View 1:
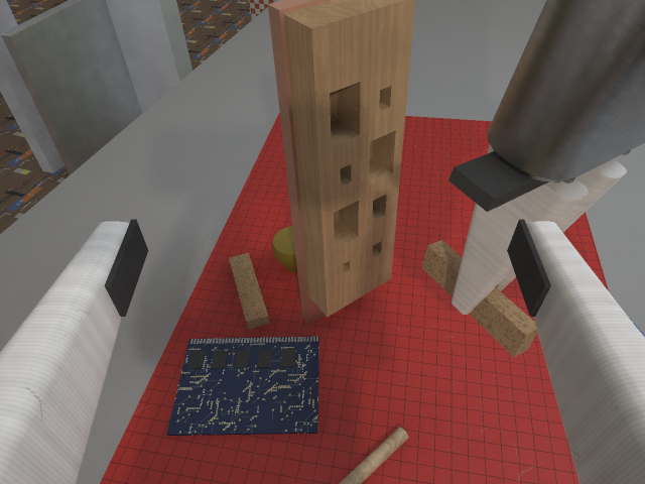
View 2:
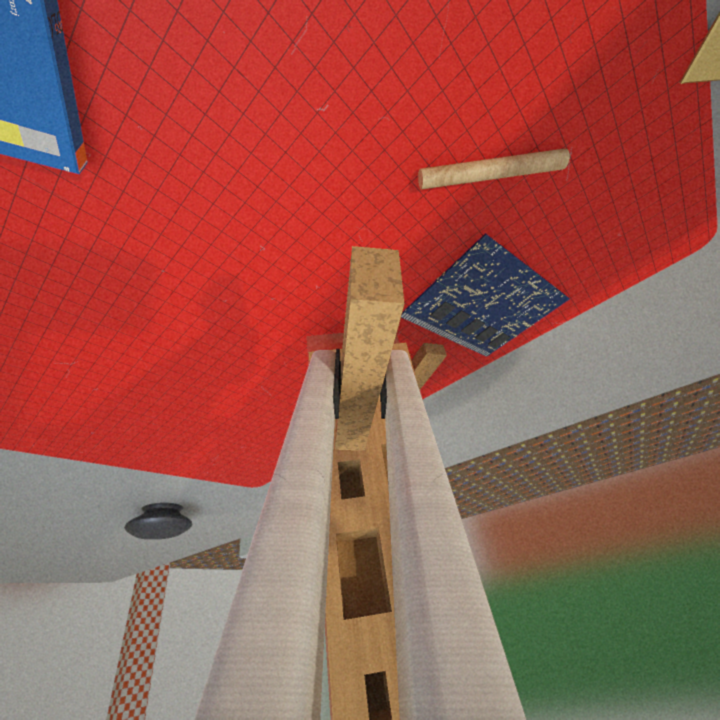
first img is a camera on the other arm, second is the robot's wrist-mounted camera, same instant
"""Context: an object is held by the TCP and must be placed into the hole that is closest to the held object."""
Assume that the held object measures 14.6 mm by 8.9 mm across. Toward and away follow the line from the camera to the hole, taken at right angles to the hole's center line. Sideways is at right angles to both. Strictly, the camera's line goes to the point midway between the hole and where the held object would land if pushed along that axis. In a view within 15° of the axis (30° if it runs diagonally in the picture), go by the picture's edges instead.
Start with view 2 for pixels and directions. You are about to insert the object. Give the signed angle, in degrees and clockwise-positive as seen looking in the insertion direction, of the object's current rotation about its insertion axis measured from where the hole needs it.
+7.9°
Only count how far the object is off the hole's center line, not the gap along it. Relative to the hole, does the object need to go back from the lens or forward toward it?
Forward toward the lens, 2 mm.
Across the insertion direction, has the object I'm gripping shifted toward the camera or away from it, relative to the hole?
It has shifted away from the camera.
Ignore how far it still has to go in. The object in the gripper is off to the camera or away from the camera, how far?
Away from the camera, 2 mm.
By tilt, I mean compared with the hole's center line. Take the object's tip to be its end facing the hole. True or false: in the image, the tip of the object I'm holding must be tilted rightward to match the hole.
True
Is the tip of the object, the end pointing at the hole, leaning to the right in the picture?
No
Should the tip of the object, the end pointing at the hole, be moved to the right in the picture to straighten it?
Yes
